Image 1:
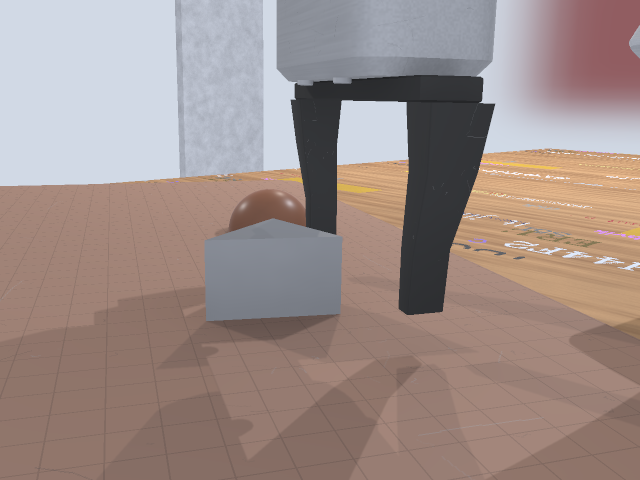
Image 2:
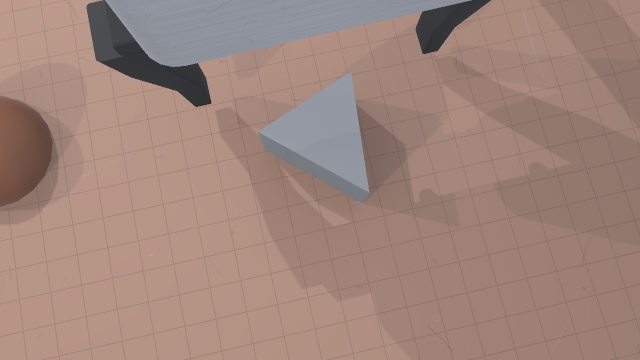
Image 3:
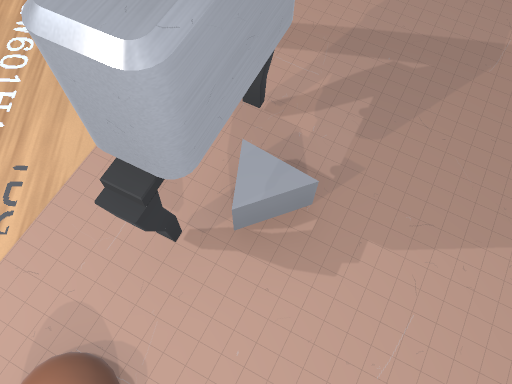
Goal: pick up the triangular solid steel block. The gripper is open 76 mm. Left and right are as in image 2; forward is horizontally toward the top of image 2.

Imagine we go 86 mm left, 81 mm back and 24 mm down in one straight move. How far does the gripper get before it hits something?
About 34 mm
